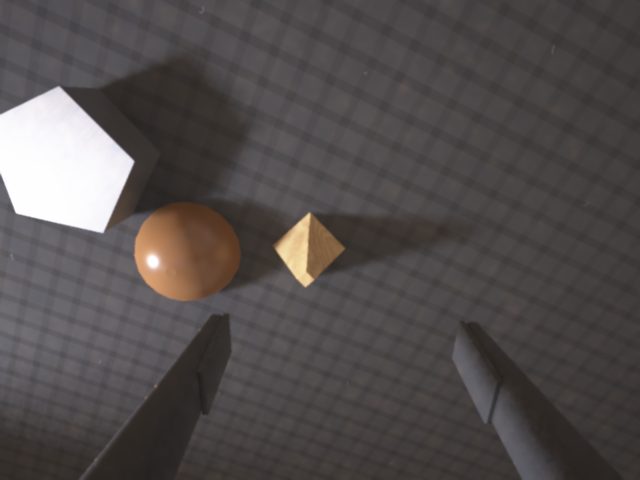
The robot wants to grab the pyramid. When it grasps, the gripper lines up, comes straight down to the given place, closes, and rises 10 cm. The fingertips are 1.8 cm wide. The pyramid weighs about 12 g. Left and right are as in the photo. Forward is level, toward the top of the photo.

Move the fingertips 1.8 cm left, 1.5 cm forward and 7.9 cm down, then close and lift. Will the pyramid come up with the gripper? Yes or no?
No

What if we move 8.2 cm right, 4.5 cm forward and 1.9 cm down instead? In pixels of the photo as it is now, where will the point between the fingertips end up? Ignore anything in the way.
[553, 210]

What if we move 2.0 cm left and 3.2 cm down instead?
[297, 294]

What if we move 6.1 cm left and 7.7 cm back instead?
[208, 473]

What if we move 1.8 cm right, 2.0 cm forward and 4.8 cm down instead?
[375, 242]

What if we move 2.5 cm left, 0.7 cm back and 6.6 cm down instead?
[292, 274]

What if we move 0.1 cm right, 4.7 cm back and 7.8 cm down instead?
[336, 323]

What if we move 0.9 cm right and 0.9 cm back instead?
[365, 355]

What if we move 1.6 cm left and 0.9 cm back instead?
[301, 354]
